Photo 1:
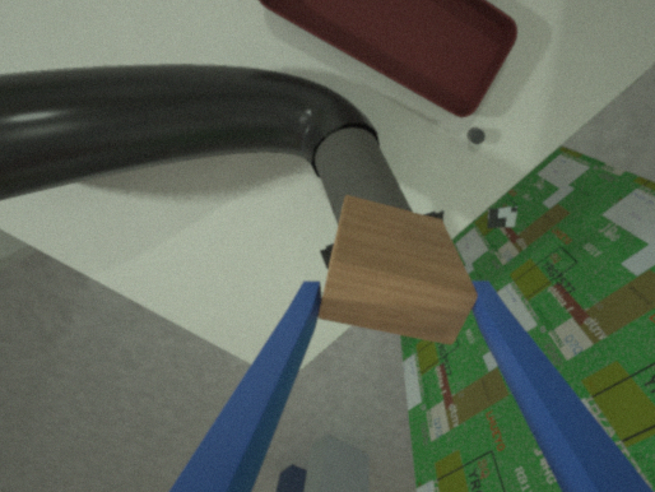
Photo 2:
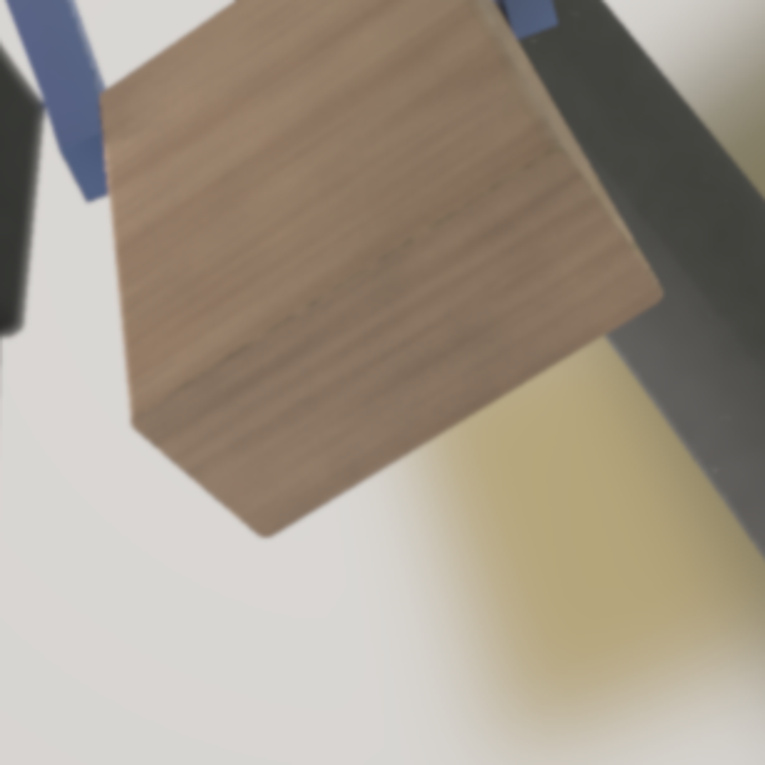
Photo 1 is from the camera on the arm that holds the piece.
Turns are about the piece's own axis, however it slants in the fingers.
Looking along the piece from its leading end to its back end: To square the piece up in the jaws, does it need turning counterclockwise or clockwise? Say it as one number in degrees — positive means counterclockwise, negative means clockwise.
-16
